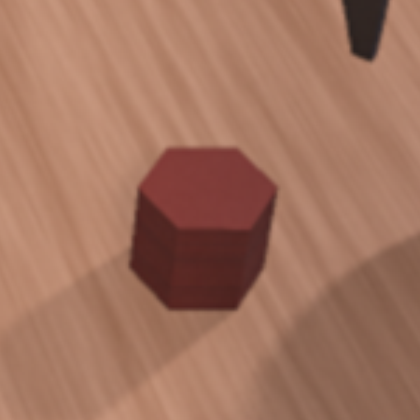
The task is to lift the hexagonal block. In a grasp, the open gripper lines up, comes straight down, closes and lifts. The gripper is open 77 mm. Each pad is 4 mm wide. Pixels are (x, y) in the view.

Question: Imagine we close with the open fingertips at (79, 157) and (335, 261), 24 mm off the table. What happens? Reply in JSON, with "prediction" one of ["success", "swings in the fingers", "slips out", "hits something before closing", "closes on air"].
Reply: {"prediction": "success"}
